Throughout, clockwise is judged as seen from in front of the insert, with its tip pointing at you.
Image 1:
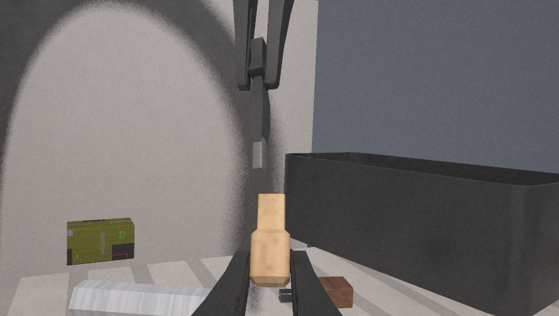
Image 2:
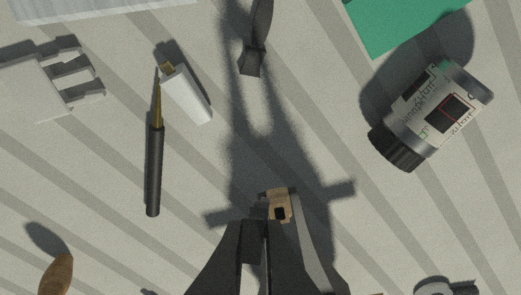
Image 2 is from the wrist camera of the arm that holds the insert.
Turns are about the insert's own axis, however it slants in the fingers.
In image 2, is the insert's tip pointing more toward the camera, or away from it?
away

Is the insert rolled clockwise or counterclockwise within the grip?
counterclockwise
